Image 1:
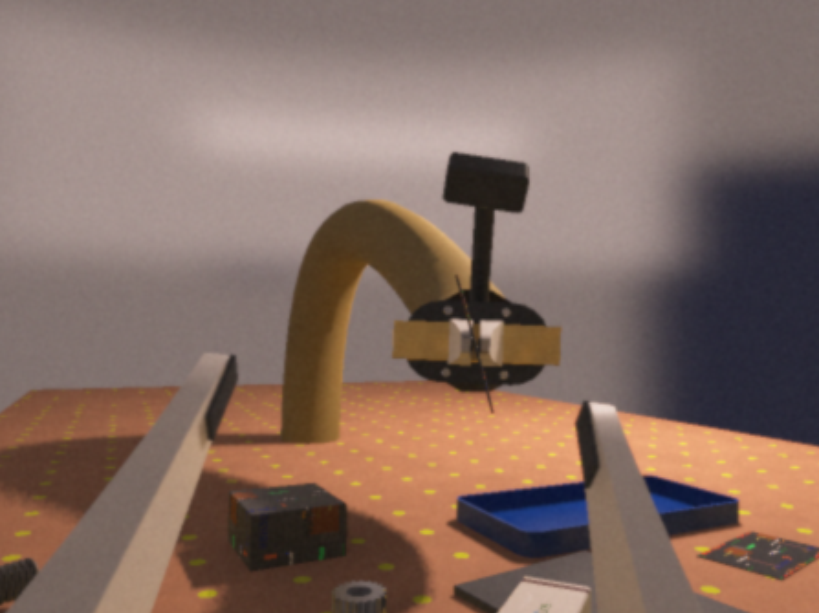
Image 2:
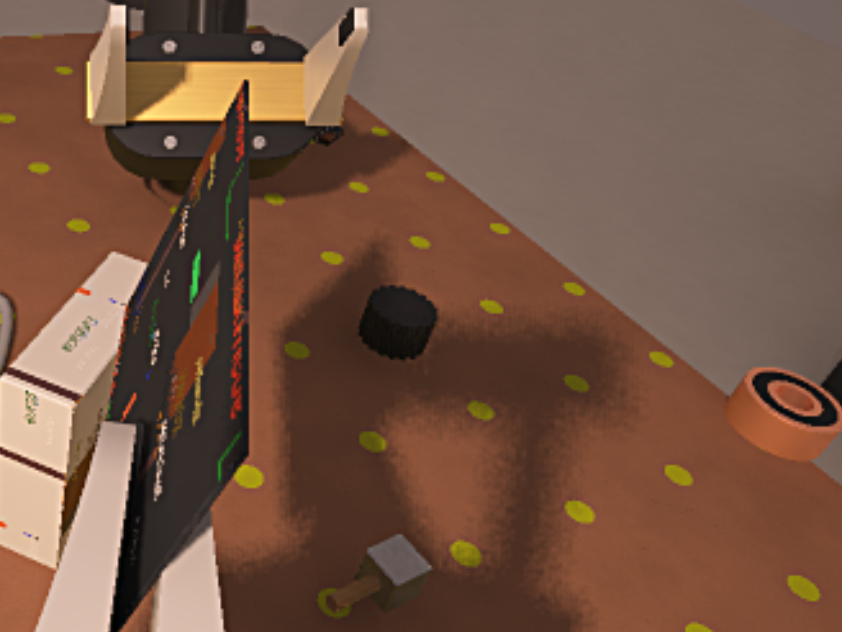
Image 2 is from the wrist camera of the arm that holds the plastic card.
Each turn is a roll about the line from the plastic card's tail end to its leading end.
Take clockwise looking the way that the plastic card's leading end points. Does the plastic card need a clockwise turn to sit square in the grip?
no
